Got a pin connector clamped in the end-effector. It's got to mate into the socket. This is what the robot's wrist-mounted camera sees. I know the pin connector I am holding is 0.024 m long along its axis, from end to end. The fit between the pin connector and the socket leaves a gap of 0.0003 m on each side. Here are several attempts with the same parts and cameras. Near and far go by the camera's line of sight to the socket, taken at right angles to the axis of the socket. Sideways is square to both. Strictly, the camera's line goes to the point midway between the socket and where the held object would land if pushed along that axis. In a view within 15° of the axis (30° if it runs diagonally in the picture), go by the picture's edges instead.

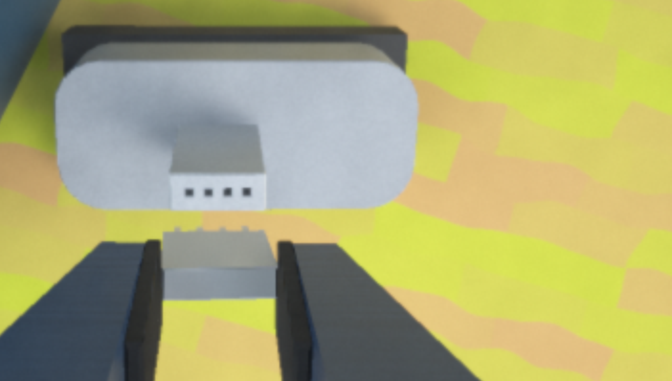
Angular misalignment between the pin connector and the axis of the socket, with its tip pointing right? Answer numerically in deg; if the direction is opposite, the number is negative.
-3
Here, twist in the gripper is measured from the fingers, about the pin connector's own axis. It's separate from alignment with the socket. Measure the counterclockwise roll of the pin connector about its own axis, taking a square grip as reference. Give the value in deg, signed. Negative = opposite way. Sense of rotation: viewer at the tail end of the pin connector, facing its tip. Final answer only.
0
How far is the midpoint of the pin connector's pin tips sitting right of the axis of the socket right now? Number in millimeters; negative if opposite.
-1
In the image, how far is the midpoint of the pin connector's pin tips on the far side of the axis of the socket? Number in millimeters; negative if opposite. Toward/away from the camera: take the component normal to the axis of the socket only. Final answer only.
-2
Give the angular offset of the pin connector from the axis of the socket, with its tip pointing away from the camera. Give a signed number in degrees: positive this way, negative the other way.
4

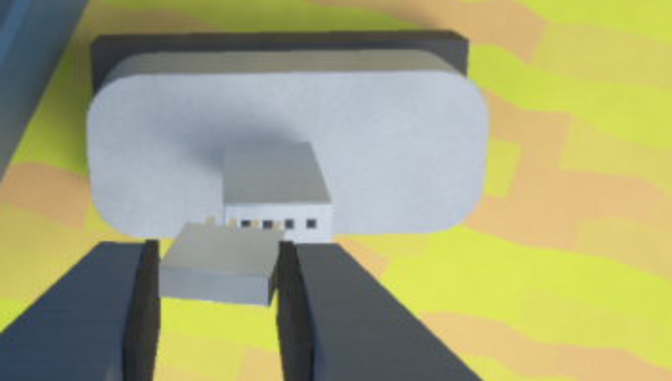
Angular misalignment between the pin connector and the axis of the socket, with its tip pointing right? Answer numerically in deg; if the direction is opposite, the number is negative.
11
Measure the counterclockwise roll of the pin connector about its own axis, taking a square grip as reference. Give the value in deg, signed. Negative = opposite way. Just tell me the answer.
0
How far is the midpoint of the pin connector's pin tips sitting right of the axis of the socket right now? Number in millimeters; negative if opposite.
-5
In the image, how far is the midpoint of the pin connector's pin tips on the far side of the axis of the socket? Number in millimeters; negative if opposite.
-3

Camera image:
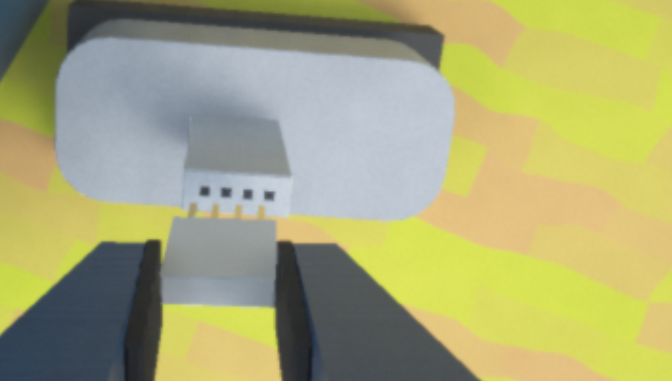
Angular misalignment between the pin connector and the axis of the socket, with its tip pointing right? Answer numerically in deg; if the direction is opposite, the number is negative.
4
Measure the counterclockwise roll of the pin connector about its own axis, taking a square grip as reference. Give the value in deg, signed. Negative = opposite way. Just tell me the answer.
0
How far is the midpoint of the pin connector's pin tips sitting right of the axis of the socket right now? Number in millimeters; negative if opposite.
-2
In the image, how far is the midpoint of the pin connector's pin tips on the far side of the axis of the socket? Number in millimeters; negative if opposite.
0
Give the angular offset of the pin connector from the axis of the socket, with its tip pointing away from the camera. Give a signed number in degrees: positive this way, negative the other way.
-7

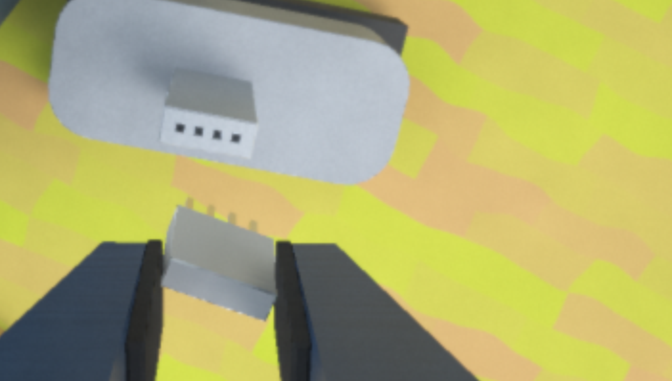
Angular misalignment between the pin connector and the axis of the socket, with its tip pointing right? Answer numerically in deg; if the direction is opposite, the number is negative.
0
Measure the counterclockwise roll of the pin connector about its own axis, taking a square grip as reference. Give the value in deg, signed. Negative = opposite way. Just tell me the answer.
-21
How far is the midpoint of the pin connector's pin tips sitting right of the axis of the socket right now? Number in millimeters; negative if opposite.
3
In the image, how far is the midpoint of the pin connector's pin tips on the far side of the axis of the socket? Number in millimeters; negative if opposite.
4
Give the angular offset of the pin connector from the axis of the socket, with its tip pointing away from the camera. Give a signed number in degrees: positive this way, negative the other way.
-4

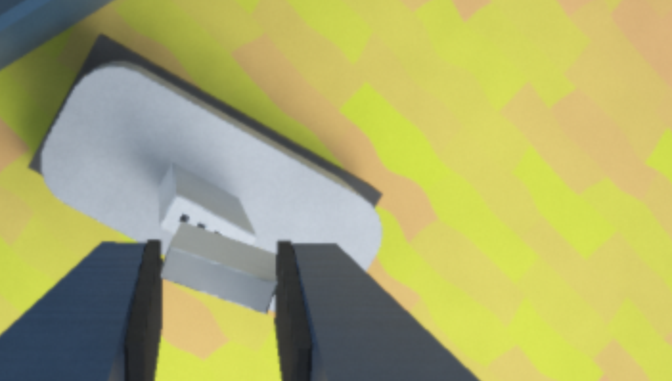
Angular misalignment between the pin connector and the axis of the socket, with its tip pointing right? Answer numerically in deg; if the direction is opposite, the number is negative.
8
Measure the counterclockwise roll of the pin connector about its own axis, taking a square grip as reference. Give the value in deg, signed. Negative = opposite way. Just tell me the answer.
-18
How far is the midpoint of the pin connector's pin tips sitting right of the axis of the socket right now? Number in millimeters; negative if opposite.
1
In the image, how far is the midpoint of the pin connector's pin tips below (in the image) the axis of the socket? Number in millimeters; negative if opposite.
-5
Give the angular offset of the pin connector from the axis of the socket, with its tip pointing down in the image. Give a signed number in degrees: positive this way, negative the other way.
2

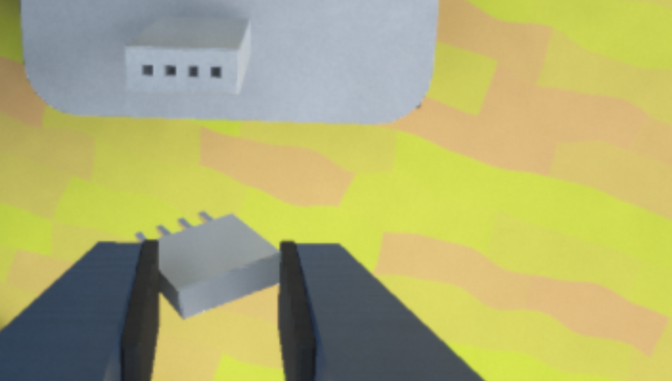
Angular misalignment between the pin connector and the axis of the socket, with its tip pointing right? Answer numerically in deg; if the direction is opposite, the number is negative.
-25
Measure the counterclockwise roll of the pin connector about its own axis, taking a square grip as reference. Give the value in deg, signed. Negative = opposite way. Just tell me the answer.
11
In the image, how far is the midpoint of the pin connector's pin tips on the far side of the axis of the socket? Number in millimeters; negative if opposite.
21

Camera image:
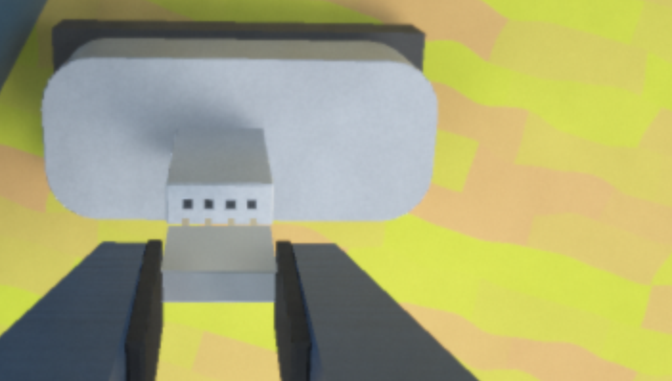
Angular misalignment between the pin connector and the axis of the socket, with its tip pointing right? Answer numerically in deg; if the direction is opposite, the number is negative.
0
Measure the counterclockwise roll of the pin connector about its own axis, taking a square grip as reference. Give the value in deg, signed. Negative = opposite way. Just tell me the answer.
0
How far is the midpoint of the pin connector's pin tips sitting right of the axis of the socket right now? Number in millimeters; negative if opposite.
0
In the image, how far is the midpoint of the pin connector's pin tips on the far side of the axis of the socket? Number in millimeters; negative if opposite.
0
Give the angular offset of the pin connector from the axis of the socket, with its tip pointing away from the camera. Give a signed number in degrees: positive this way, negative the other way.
0

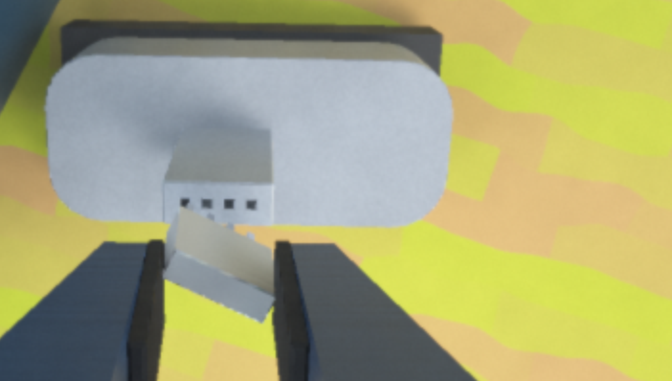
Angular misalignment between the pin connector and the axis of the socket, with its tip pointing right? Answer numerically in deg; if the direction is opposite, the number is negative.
-3
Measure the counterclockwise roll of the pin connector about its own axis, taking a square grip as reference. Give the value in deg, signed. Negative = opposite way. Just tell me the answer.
-26
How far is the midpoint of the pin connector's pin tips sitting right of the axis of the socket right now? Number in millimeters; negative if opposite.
1
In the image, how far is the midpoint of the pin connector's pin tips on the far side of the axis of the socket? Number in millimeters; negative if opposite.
2
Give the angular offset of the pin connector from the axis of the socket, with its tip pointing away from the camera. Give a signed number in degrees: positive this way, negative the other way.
-1
